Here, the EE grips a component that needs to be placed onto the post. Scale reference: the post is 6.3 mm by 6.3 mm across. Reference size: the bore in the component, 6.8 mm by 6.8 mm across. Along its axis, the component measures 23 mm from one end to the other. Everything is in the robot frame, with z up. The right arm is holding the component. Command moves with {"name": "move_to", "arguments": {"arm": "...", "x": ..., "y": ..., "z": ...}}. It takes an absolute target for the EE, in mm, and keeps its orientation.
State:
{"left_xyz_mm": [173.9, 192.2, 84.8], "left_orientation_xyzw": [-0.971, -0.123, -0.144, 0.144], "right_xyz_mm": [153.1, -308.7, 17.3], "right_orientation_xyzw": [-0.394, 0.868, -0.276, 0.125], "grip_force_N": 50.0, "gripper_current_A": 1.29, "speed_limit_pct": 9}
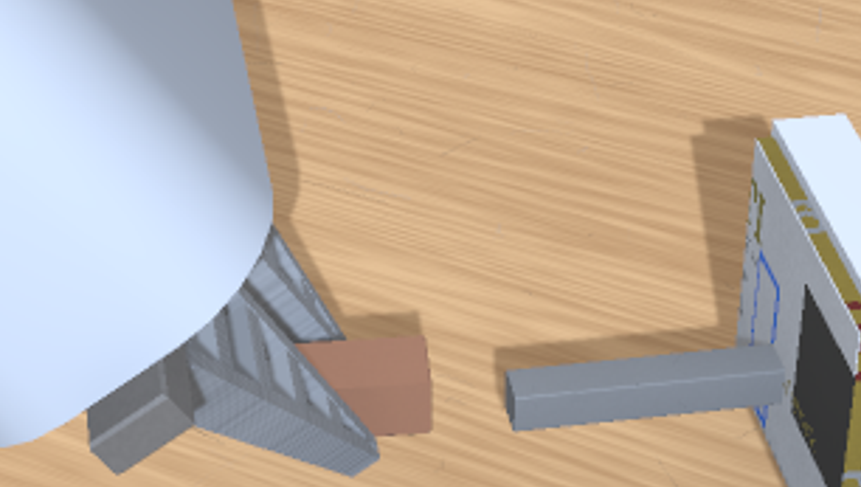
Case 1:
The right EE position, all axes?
[153.1, -308.7, 17.3]

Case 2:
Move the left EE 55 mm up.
{"name": "move_to", "arguments": {"arm": "left", "x": 173.9, "y": 192.2, "z": 139.8}}
